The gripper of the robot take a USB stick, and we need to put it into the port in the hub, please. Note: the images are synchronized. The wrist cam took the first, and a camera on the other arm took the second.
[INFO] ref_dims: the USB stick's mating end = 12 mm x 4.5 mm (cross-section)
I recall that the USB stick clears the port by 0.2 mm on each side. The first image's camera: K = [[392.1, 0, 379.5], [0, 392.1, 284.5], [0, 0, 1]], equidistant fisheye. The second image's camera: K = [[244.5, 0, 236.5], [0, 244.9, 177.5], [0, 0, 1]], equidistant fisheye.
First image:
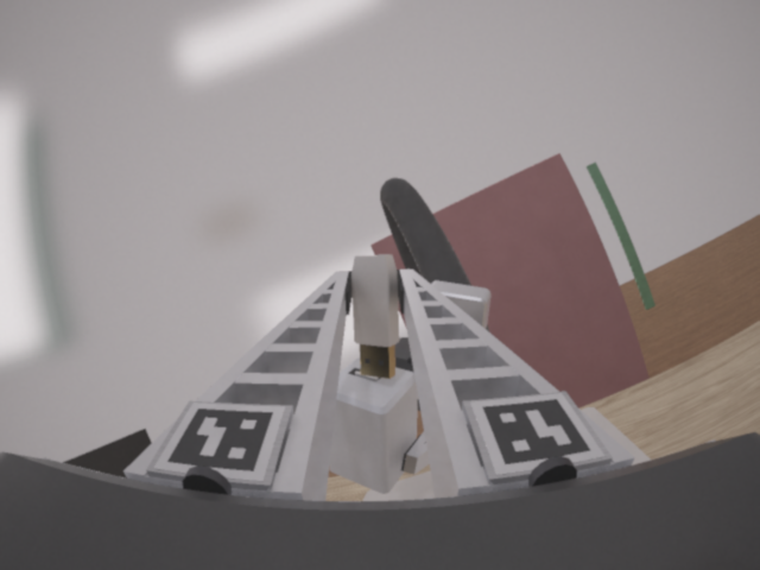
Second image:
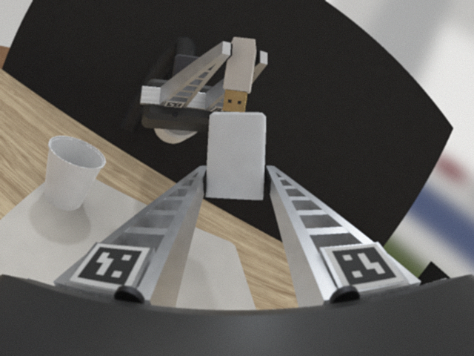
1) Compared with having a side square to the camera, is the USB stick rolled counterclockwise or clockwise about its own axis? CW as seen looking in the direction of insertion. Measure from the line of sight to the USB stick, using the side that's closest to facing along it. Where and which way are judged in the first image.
clockwise
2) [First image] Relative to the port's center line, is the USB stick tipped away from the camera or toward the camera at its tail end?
away
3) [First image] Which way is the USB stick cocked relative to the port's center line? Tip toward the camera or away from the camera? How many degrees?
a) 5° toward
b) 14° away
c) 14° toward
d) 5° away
c
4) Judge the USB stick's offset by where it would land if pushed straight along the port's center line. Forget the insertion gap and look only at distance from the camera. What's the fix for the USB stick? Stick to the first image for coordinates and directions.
Move it away from the camera.
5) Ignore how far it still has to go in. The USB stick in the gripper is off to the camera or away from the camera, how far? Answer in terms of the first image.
To the camera, 5.5 mm.
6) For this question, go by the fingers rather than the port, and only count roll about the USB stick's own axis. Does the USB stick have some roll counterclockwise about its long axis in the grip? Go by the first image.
no
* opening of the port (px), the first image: [365, 374]
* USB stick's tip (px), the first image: [378, 375]
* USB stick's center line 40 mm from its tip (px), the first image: [373, 262]
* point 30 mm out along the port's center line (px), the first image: [361, 299]
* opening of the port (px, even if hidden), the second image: [245, 116]
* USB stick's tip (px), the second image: [233, 112]
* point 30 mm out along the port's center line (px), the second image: [247, 66]
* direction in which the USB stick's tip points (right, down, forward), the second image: [-0.14, 0.96, 0.22]
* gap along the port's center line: 3.0 mm
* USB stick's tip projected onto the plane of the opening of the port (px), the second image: [233, 117]
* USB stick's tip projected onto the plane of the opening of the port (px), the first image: [378, 382]
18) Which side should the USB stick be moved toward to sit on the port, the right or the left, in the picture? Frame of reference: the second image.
right
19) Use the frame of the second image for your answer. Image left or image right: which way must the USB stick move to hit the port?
Image right
